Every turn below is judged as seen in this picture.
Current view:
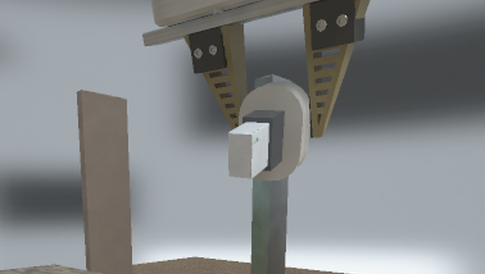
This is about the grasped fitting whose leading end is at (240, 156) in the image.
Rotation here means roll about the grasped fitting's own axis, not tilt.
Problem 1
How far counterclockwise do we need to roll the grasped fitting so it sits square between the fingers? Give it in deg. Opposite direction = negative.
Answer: 8.3
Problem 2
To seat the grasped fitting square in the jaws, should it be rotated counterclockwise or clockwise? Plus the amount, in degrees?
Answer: 8.3° counterclockwise
